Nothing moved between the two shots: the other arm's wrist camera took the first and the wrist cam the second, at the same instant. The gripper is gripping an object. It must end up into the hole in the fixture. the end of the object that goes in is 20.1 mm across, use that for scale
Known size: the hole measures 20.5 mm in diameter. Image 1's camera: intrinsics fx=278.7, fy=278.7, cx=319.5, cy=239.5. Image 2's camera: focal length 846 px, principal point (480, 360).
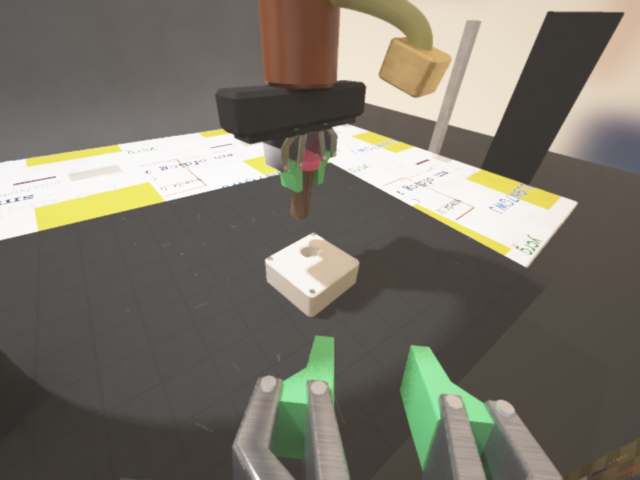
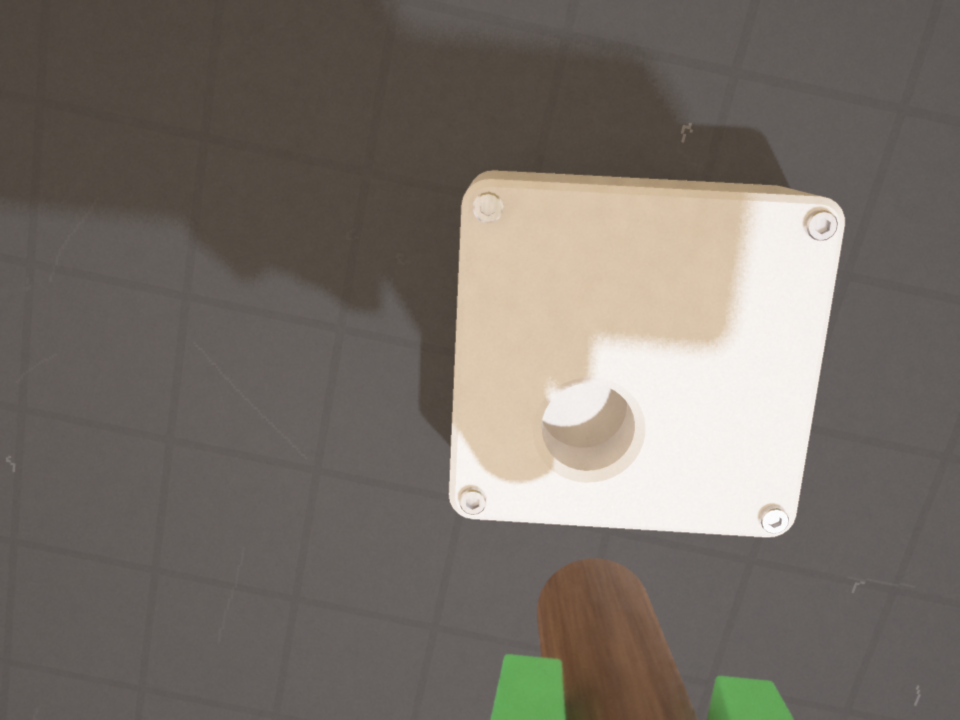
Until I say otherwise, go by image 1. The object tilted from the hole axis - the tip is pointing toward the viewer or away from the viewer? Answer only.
away

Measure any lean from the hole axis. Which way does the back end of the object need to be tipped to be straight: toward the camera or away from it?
The back end needs to be tipped away from the camera.

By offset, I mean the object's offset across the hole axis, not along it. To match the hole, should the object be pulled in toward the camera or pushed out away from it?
Pulled in

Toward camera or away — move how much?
14.4 mm toward the camera.
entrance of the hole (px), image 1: (309, 250)
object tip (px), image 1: (299, 214)
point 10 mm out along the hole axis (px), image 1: (309, 243)
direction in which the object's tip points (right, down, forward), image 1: [-0.14, 0.73, 0.67]
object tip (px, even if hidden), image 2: (592, 608)
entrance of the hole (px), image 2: (589, 431)
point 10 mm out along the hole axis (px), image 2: (593, 448)
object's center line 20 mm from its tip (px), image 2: (606, 665)
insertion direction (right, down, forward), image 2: [0.04, -0.27, 0.96]
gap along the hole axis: 39.3 mm
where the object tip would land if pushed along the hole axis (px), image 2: (576, 510)
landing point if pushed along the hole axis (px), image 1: (298, 242)

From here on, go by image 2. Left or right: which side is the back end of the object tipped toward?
Right
